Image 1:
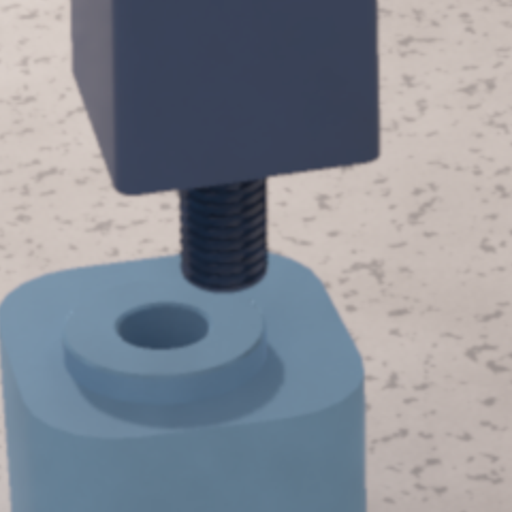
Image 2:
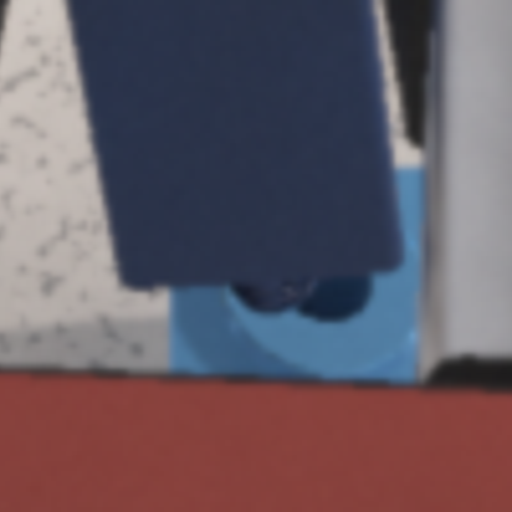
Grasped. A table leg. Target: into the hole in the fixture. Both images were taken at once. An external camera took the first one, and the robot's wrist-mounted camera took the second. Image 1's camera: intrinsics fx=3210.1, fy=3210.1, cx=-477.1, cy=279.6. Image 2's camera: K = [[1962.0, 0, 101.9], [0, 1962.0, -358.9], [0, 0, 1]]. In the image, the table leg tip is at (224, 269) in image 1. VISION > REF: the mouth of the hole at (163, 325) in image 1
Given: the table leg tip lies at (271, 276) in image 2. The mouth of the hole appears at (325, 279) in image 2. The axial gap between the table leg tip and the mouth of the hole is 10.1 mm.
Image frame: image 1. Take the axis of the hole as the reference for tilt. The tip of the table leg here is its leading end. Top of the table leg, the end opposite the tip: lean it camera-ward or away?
Away

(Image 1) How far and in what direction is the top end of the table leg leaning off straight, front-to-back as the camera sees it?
7° toward the camera

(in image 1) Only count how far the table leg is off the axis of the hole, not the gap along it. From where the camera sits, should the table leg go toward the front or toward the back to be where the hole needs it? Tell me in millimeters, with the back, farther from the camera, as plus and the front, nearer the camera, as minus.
+5.7 mm

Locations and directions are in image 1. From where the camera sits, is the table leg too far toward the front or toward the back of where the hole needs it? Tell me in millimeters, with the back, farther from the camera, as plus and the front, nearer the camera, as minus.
-5.7 mm
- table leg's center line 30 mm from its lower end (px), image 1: (220, 42)
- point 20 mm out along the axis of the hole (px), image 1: (156, 171)
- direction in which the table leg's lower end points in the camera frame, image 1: [0.14, 0.81, 0.57]
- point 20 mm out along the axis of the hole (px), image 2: (335, 177)
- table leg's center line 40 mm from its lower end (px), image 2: (236, 44)
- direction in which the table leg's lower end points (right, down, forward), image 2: [0.14, 0.76, 0.63]
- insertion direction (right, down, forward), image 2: [0.02, 0.76, 0.65]
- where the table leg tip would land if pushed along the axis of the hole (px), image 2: (268, 326)
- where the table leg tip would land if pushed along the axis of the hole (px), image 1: (226, 348)
